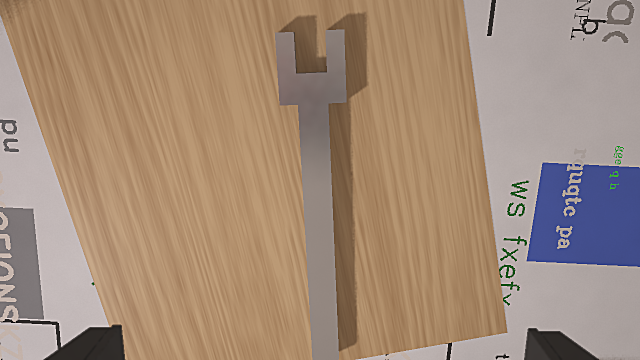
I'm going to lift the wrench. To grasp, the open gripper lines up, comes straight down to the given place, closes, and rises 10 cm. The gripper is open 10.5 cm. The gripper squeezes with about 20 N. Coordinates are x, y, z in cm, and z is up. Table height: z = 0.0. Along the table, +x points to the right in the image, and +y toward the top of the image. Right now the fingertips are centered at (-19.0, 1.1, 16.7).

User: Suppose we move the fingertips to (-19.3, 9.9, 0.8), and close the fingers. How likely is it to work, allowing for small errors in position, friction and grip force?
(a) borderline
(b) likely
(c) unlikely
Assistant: a

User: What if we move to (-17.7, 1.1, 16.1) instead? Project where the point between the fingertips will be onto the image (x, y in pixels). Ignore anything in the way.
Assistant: (371, 338)

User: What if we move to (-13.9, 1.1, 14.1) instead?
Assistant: (490, 306)

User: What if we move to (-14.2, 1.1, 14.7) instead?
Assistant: (486, 313)

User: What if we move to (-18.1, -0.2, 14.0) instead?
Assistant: (351, 339)

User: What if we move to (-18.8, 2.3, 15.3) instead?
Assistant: (331, 287)
